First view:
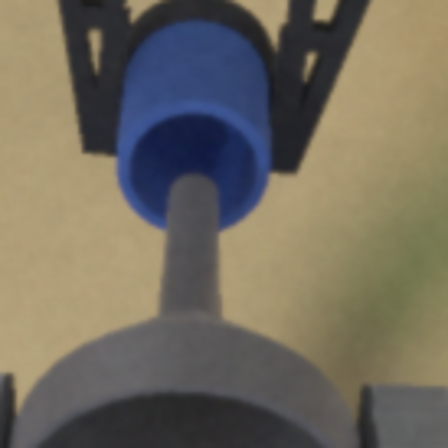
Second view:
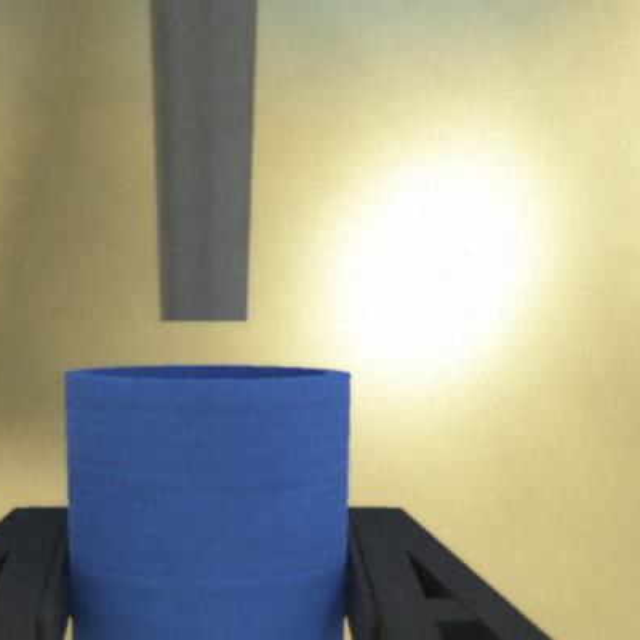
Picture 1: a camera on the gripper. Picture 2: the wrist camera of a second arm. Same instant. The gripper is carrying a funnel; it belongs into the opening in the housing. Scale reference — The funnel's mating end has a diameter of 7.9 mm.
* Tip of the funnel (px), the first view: (193, 195)
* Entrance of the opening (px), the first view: (193, 170)
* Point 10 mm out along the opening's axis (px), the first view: (191, 212)
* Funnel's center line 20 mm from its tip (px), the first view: (190, 285)
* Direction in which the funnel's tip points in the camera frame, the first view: [0.04, -0.68, 0.73]
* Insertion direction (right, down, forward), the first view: [0.04, -0.68, 0.73]
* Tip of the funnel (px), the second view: (203, 321)
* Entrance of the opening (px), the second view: (208, 372)
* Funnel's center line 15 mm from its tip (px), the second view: (203, 96)
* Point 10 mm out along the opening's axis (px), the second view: (208, 224)
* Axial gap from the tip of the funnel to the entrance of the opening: 3.5 mm
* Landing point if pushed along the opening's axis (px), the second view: (203, 370)
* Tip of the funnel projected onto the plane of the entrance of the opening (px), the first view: (194, 181)
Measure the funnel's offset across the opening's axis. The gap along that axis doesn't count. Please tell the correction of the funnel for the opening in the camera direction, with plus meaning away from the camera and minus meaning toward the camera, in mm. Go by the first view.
-1.5 mm
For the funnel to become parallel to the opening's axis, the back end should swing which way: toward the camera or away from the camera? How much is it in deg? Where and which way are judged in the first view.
0°
